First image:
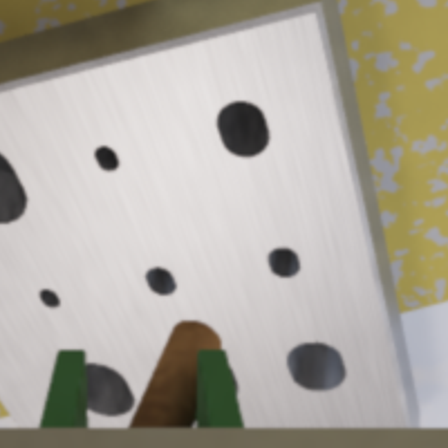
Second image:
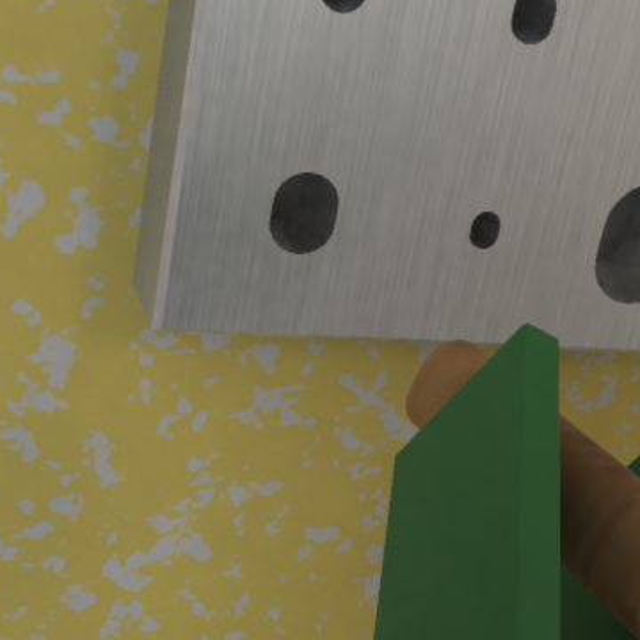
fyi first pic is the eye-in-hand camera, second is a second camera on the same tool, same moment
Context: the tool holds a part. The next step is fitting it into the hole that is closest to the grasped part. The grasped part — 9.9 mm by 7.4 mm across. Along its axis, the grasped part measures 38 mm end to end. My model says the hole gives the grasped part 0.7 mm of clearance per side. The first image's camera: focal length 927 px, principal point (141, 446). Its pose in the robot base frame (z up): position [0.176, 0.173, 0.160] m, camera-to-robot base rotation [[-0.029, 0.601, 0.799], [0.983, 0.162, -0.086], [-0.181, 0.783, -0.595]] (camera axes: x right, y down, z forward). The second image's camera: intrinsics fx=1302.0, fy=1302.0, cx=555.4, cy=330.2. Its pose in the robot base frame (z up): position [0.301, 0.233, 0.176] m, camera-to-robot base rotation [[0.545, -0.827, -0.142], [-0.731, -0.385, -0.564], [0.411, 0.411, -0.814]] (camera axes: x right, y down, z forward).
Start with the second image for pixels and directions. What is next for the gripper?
Swing the part's rear end 9.9° left and 2.5° toward the top of the picture, pivoting on its tip. Turn it 20.3° counterclockwise, as seen from its rear end. Shift the part 0.8 mm left. Then slide it straight in.
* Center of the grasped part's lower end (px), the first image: (197, 341)
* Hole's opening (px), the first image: (243, 130)
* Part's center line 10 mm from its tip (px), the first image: (175, 395)
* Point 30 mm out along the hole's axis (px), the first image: (220, 242)
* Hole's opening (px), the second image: (304, 213)
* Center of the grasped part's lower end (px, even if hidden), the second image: (441, 382)
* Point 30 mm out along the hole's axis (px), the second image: (372, 304)
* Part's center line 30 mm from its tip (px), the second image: (622, 541)
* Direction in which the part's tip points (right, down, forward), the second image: [-0.56, -0.41, 0.72]
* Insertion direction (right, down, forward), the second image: [-0.41, -0.41, 0.81]
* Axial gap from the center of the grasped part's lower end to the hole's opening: 50.8 mm
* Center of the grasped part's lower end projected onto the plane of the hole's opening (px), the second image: (310, 210)
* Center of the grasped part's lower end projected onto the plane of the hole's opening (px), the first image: (240, 133)
